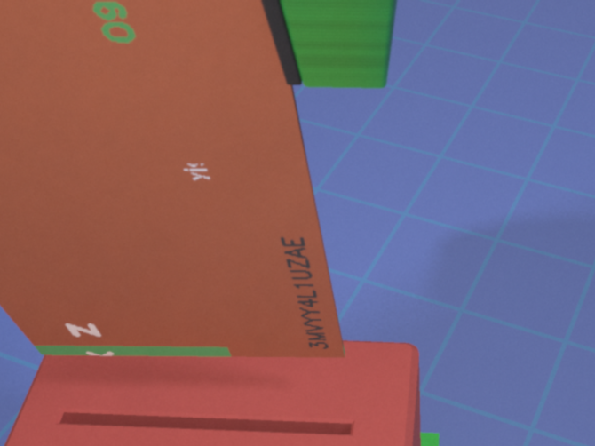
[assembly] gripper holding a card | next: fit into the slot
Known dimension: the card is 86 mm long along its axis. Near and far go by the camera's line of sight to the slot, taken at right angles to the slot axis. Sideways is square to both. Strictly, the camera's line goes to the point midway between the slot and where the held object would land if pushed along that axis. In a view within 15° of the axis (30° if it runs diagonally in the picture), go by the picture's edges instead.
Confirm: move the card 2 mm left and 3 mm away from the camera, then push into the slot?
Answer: Not yet. That move goes the wrong way. Swing the card's rear end 4° right and 7° away from the camera, pivoting on its leading end. Move the card 2 mm left and 3 mm toward the camera. Then guide it straight in.
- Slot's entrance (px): [205, 421]
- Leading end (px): [194, 354]
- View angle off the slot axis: 36°
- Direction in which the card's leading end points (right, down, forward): [-0.01, 0.52, 0.86]
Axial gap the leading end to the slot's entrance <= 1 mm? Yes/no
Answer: No
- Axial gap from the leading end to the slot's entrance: 16 mm
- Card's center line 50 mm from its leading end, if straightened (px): [106, 120]
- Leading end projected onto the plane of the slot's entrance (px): [212, 404]
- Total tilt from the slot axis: 8°
